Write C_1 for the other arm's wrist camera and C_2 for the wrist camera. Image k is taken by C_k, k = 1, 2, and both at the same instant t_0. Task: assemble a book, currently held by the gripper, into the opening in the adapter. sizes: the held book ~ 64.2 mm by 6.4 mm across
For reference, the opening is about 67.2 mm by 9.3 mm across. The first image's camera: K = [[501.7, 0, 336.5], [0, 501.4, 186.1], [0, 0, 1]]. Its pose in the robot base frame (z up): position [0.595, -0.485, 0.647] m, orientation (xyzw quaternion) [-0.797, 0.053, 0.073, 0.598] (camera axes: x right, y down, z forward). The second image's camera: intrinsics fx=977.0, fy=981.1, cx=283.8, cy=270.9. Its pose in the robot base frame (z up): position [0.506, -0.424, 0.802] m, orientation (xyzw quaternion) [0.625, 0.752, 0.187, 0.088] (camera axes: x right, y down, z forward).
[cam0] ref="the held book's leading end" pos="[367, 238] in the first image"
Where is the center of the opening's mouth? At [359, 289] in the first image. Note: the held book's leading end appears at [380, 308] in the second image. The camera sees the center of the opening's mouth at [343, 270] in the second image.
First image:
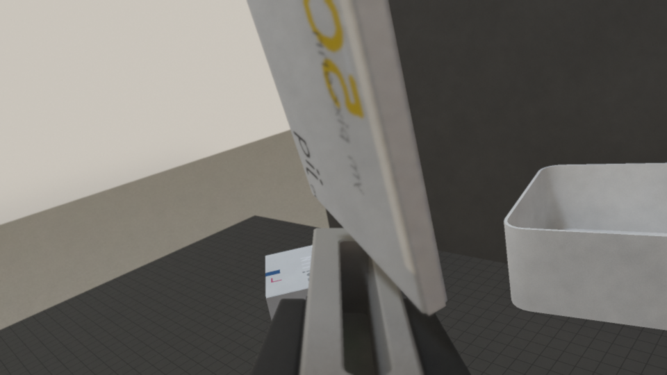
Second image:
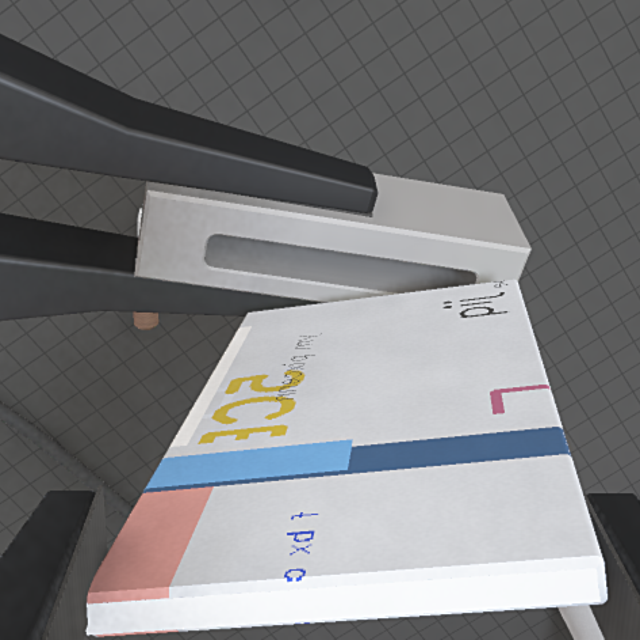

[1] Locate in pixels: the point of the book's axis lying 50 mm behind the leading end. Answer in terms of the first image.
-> [316, 60]

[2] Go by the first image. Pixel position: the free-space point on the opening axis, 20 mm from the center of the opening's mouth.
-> [361, 215]

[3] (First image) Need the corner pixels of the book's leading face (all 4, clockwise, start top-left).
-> [315, 194], [327, 188], [444, 304], [427, 314]

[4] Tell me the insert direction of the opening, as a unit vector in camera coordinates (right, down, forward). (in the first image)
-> [0.00, 0.96, 0.28]

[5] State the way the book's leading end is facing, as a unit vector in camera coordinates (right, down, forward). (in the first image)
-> [0.25, 0.82, 0.51]

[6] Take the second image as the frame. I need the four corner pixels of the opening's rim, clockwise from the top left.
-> [209, 234], [479, 273], [468, 304], [202, 267]

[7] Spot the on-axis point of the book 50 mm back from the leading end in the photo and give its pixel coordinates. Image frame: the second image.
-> [367, 388]

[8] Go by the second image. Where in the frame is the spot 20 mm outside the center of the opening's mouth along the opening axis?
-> [353, 319]

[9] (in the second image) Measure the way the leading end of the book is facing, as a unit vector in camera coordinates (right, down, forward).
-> [0.14, -0.26, 0.95]

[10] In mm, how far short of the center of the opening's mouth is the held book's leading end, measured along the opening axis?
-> 10 mm

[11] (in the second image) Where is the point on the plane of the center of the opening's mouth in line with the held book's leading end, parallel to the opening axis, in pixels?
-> [374, 283]

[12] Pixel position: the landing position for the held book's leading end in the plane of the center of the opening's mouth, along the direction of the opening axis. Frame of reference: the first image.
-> [366, 274]

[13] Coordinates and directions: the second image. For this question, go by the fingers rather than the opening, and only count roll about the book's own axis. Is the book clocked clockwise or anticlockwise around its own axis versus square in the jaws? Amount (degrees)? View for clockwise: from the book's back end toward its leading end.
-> anticlockwise, 10 degrees

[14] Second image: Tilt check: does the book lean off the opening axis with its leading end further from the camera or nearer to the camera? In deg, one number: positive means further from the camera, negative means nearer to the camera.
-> 20

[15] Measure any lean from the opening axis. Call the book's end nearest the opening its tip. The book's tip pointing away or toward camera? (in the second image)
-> away

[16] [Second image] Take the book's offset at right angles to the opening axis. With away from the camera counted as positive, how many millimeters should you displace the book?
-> -6 mm

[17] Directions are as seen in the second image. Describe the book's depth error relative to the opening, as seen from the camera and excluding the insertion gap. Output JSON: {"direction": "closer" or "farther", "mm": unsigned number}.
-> {"direction": "farther", "mm": 6}

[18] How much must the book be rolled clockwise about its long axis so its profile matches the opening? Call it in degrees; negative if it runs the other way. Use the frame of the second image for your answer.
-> 23

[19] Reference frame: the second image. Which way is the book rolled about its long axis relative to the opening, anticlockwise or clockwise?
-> anticlockwise

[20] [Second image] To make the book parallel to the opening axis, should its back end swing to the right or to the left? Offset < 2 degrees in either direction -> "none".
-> right

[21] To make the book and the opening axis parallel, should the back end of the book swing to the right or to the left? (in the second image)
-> right

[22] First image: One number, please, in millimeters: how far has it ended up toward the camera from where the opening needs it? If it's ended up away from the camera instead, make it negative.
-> -9 mm

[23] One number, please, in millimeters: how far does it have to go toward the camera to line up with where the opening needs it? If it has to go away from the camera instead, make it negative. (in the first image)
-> +9 mm
